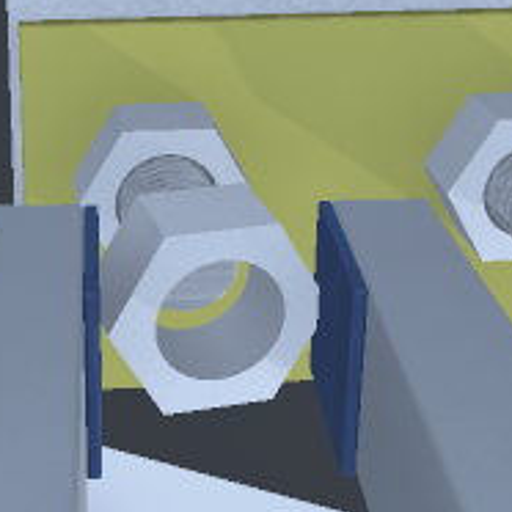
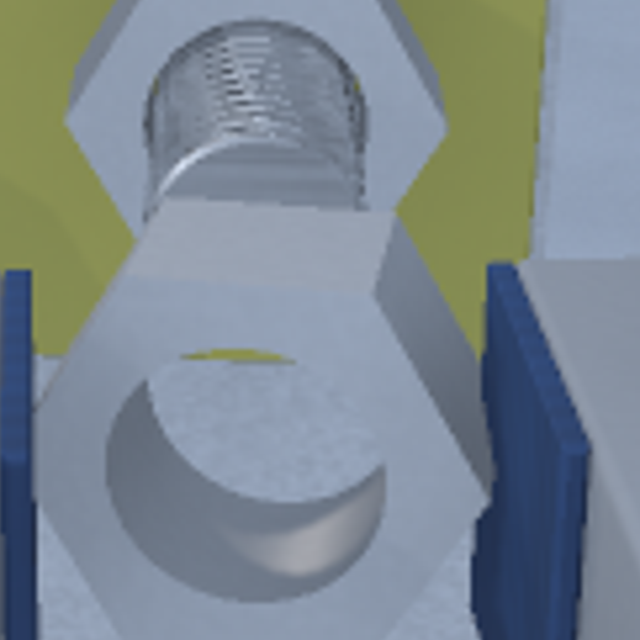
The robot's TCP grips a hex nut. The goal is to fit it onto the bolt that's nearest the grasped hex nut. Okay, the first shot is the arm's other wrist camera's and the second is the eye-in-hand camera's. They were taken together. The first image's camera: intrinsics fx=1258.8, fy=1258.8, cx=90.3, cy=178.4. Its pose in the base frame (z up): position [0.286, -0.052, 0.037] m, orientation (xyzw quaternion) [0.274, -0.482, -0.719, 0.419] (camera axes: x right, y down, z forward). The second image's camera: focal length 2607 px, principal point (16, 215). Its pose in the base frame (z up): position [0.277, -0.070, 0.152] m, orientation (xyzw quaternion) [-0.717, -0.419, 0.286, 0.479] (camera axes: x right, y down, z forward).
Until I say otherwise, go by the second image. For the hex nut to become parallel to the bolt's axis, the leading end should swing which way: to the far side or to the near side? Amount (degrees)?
1 degree to the near side
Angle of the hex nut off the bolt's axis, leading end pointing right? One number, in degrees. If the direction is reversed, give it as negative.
9
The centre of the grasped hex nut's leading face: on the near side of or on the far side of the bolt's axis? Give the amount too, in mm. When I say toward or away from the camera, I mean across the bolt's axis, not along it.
3.9 mm to the far side
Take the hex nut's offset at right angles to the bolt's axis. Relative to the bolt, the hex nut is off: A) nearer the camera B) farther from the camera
B
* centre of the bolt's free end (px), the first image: (187, 266)
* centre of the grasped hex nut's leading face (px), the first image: (189, 273)
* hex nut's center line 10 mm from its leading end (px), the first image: (220, 320)
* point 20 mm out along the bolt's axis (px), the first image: (216, 360)
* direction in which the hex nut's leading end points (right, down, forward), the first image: [-0.22, -0.38, 0.90]
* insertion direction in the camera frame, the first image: [-0.07, -0.38, 0.92]
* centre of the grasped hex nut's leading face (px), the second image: (277, 384)
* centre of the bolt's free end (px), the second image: (256, 240)
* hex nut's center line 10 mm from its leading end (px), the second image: (244, 476)
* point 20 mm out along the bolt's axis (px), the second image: (256, 412)
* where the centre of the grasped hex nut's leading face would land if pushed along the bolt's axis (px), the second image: (275, 308)
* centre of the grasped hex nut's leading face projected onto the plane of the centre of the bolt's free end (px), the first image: (177, 235)
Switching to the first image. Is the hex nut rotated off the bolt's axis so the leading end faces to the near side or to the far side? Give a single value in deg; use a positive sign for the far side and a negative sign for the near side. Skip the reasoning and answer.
-3
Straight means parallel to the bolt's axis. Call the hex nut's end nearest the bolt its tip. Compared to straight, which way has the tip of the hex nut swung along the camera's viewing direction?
Toward the camera
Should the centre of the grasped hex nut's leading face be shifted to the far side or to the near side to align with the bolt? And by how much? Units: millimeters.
4.0 mm to the far side
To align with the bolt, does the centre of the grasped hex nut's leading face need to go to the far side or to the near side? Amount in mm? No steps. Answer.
4.0 mm to the far side
